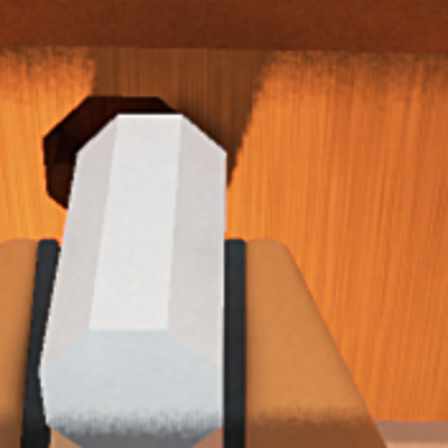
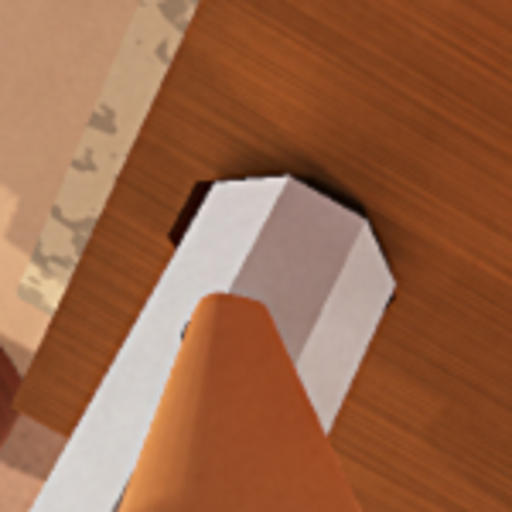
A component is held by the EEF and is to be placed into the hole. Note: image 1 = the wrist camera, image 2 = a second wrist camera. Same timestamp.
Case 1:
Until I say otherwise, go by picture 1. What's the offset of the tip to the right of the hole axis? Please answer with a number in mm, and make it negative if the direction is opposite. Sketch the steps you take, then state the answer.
Tip at [153, 178], hole at [126, 168]
Gap along the axis ≈ 1.3 mm
Pushed straight in, it lands at [154, 171]
Its miss has a component of 27.7 px to the right
Scale that way ≈ 9.46 px/mm
Offset = 27.7 / 9.46 = 2.9 mm
Final answer: 2.9
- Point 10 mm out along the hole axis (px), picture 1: [119, 223]
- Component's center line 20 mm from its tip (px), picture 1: [142, 296]
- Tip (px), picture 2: [291, 258]
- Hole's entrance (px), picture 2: [279, 266]
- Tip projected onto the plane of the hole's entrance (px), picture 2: [296, 247]

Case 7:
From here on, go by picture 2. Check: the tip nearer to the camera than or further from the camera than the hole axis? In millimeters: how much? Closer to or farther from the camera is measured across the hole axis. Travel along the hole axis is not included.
2.9 mm nearer

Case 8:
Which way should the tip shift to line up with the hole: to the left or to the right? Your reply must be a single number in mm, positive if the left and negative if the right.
0.5

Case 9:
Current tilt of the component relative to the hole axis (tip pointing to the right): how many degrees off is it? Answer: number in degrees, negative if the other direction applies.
0

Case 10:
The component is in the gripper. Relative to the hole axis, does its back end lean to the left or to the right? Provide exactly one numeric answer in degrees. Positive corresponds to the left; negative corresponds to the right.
0
